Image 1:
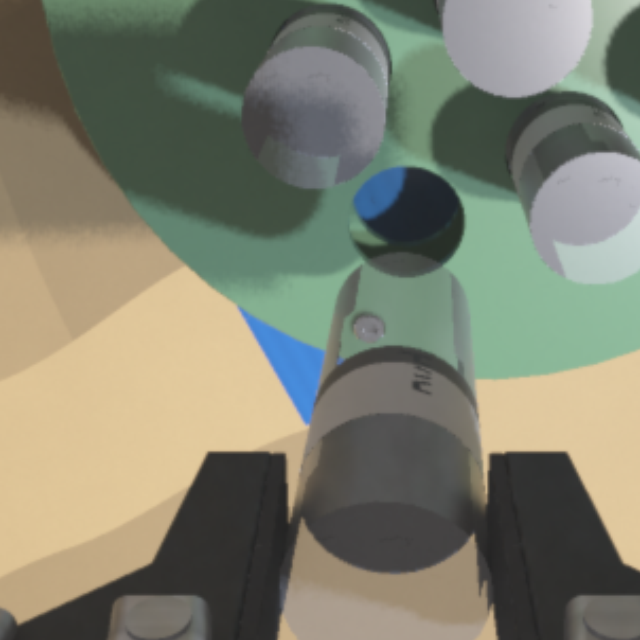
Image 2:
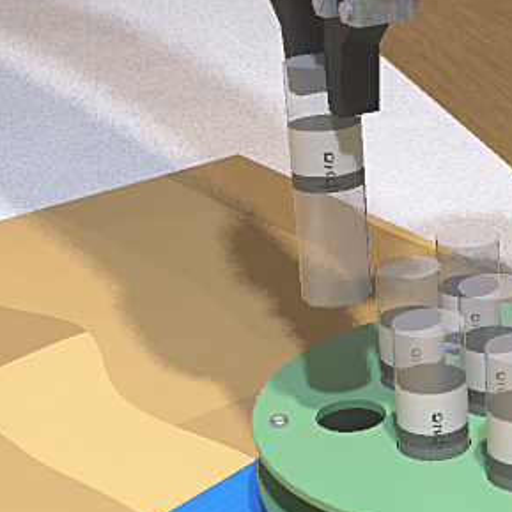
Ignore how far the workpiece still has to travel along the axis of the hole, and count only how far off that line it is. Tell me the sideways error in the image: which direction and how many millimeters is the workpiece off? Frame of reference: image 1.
Left, 0.7 mm
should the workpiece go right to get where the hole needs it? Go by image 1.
yes
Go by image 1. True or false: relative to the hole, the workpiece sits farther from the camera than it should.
True
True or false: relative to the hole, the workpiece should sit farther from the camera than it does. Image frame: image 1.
False
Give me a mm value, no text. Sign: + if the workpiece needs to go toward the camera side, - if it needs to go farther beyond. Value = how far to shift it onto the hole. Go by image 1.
1.0
